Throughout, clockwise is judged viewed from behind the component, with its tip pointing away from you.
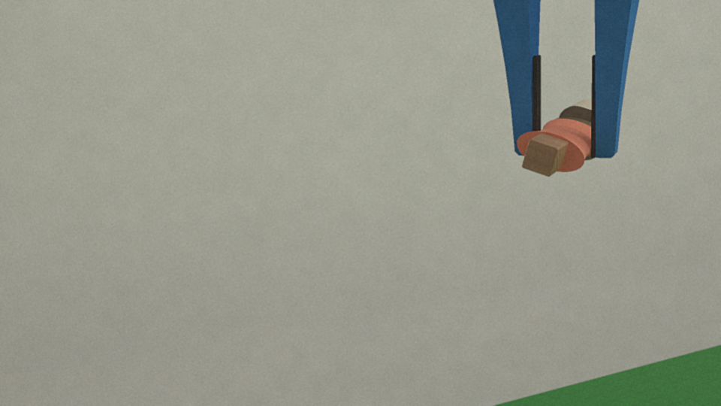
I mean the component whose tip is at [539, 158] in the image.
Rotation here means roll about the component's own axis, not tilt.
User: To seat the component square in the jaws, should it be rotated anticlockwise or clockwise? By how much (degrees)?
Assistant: 17° clockwise

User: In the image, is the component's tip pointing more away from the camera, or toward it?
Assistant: toward
